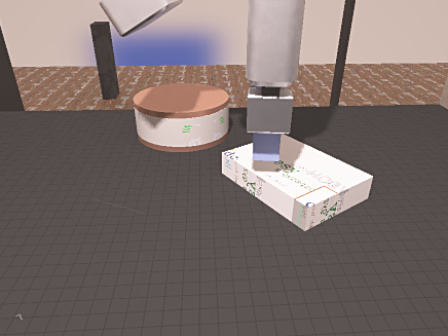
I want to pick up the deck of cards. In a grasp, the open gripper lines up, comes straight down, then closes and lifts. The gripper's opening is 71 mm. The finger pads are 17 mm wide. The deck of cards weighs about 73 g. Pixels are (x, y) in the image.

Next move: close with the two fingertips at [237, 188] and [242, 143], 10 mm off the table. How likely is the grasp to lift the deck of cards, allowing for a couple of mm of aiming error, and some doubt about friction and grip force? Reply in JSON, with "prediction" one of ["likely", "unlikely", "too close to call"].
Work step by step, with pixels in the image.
Way in: clear.
The fingers overlap it by 7 mm from their tips.
They meet a corner or a slope.
That's too steep for friction to hold.
Answer: {"prediction": "unlikely"}
